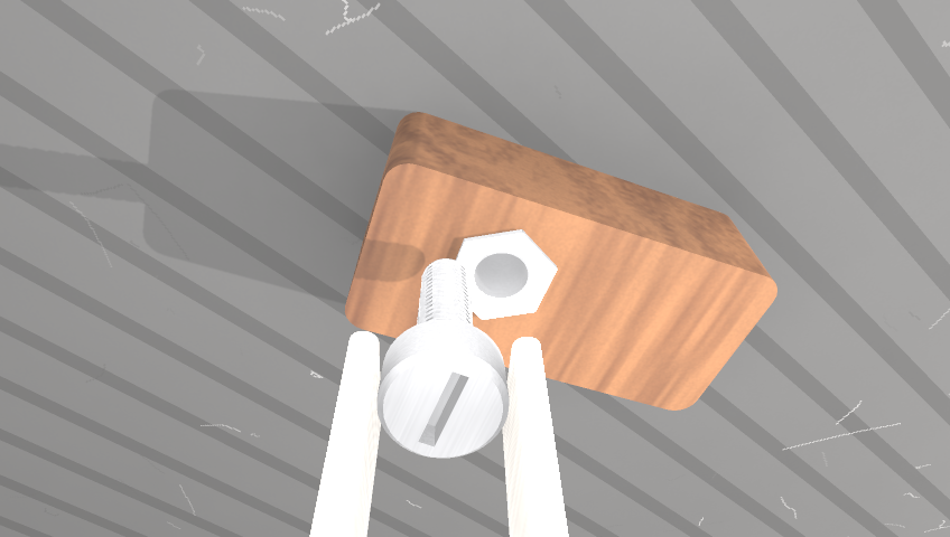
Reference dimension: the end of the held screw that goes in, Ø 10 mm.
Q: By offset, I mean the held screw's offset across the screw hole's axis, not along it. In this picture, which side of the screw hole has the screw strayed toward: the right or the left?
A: It has strayed toward the left.
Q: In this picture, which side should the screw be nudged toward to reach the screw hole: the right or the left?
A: It should be nudged toward the right.
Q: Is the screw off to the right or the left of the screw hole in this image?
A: The left
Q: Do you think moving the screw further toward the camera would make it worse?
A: Yes
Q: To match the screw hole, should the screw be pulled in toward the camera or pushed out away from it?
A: Pushed out
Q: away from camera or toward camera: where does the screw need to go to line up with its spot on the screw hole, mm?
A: away from camera, 2.4 mm
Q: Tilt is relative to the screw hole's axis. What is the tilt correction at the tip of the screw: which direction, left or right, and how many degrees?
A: Right, 2°
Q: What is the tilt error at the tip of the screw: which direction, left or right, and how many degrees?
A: Left, 2°
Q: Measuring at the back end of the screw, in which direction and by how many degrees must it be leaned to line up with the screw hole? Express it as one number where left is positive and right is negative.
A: +2°
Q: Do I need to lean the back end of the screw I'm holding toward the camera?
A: No.
